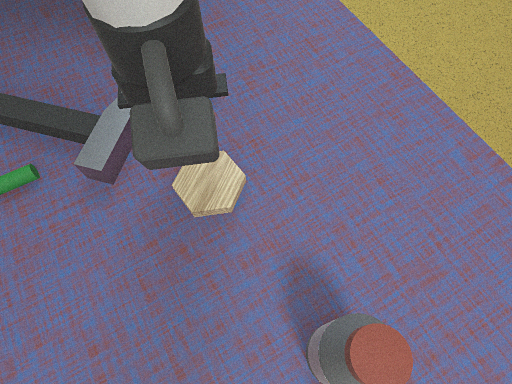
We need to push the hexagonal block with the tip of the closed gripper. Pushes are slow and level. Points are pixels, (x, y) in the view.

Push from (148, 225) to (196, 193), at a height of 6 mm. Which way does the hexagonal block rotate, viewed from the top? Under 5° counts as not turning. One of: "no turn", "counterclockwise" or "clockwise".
no turn
